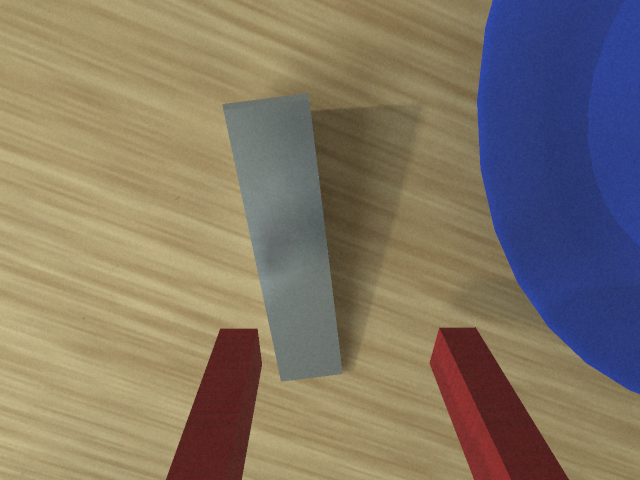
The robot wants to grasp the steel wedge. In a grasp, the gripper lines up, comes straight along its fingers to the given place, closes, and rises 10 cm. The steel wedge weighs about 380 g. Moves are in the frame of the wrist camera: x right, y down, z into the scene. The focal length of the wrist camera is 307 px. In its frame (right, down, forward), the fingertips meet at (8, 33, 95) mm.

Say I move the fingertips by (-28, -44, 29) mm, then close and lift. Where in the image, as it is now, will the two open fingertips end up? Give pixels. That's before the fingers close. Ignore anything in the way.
(205, 212) and (339, 212)

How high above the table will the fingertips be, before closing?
10 mm

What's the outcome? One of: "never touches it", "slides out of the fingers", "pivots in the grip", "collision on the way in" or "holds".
holds
